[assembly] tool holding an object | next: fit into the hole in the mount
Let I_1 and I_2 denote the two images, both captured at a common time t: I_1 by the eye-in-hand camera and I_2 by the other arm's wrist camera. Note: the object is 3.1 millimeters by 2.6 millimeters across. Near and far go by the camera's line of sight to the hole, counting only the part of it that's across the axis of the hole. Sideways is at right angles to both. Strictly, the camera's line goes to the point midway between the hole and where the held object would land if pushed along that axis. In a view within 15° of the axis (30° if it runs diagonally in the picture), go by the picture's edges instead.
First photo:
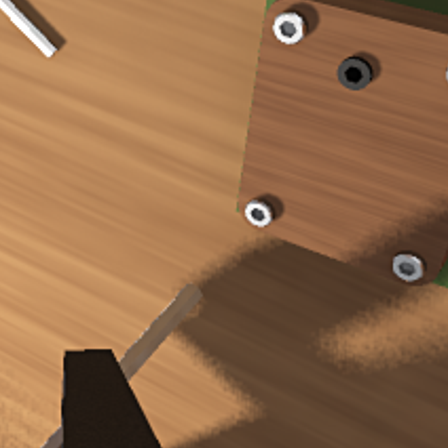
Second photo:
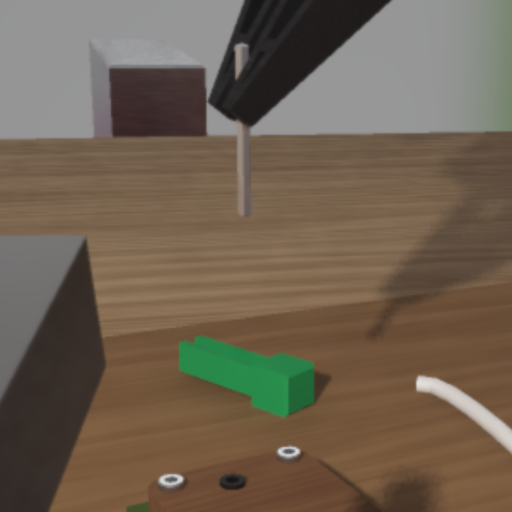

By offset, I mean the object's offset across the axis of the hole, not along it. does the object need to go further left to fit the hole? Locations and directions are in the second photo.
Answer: yes

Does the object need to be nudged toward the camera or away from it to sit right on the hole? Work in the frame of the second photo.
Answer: Away from it

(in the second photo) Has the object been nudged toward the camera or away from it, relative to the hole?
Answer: Toward it

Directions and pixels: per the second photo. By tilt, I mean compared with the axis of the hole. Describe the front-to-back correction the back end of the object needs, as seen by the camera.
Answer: Leaning away from the camera

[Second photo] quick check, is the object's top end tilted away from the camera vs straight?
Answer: no

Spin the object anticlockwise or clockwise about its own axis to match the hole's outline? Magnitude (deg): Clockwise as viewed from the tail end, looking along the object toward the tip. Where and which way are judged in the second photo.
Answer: Hard to tell from this view: probably between 7° clockwise and 26° anticlockwise. A closer look or another angle would help.
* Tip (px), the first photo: (194, 290)
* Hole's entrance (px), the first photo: (353, 74)
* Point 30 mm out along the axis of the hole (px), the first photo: (284, 152)
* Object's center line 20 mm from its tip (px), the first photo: (115, 380)
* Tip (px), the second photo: (245, 215)
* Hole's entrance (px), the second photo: (232, 479)
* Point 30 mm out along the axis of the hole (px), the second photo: (231, 361)
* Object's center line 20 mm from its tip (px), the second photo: (243, 122)
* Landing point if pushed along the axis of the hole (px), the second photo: (247, 483)
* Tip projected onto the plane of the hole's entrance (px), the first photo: (361, 94)
